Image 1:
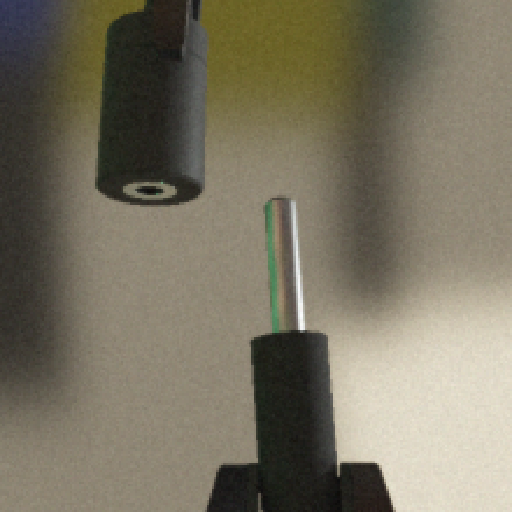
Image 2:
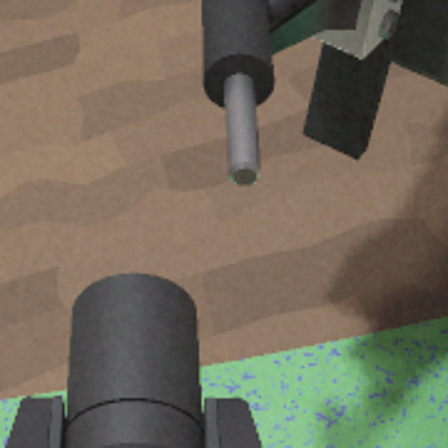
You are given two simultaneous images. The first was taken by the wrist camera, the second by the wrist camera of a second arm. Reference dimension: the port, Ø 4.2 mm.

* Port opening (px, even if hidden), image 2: (134, 314)
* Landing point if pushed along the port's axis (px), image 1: (279, 160)
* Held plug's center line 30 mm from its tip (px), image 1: (296, 436)
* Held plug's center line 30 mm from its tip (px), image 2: (235, 30)

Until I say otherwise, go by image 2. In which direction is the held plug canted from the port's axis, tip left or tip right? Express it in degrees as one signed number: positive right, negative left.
-2

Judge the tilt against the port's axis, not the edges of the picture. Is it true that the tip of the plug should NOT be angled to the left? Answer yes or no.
yes

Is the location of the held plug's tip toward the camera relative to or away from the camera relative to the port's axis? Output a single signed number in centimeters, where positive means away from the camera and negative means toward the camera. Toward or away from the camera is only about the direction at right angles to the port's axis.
-1.68

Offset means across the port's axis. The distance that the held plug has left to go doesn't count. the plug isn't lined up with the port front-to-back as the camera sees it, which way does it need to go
back, away from the camera
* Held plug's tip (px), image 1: (279, 200)
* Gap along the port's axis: 0.55 cm

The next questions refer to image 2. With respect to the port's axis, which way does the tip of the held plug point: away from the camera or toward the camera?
Away
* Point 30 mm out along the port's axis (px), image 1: (144, 402)
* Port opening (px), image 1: (149, 190)
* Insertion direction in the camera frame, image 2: [0.03, 0.58, -0.81]
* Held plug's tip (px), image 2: (244, 177)
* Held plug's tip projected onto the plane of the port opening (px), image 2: (248, 208)

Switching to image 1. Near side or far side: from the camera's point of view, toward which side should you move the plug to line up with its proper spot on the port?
Far side

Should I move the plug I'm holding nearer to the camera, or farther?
I should move it farther.
